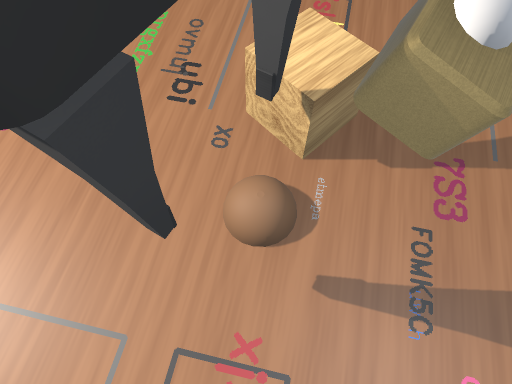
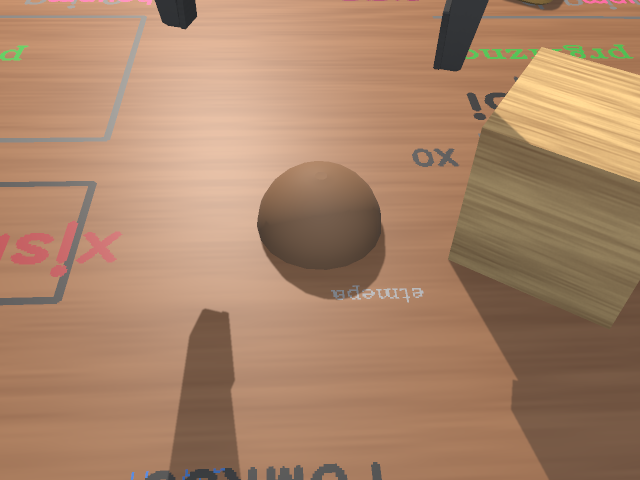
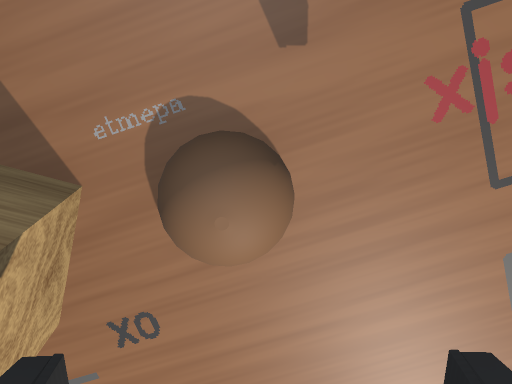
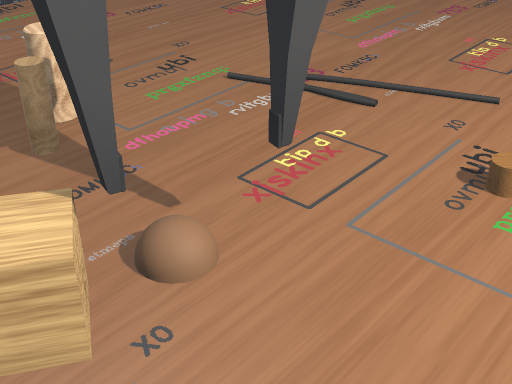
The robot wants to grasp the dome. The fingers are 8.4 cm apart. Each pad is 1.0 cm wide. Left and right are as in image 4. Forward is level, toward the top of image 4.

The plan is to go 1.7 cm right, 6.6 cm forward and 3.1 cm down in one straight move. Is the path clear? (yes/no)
yes
